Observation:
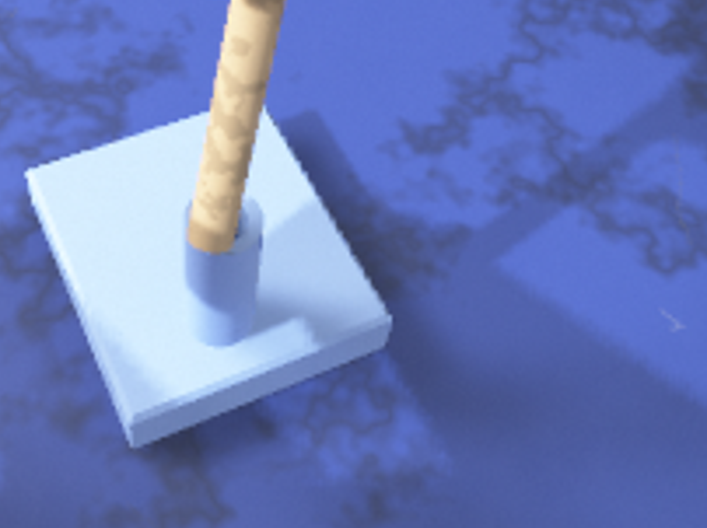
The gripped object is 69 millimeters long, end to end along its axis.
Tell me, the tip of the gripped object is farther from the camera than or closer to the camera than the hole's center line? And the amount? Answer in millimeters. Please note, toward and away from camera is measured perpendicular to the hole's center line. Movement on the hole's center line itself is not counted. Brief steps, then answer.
Tip at (210,239), hole at (223,220)
Gap along the axis ≈ 1.5 mm
Pushed straight in, it lands at (209,245)
Its miss has a component of 25.9 px closer to the camera
Scale that way ≈ 6.84 px/mm
Offset = 25.9 / 6.84 = 3.8 mm
Answer: closer, 3.8 mm

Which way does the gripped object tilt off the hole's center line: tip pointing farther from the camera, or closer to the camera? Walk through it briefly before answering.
If it were straight, the gripped object would be seen about 32° from end-on
It's seen about 58° from end-on
Its rear end leans 58 - 32 = 26° farther from the camera, so its tip points closer to the camera
Answer: closer

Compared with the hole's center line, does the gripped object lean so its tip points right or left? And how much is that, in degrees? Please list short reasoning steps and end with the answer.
Tip at (210,239)
20 mm back along its center line: (240,91)
If it were straight, that would be at (213,139)
The difference has a component of 25.3 px right
At about 9.18 px/mm, that's 25.3 / 9.18 = 2.8 mm
Its rear end leans asin(2.8 / 20) = 8° that way, so its tip points left
Answer: left, 8°
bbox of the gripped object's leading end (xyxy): [186, 226, 233, 252]
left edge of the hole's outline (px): (198,219)
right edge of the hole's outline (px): (248,221)
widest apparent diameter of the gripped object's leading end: 47 px
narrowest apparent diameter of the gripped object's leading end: 25 px
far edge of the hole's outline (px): (224,199)
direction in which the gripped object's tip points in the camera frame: [-0.18, 0.86, 0.48]
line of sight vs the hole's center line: 33°
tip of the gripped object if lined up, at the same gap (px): (224,214)
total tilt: 27°
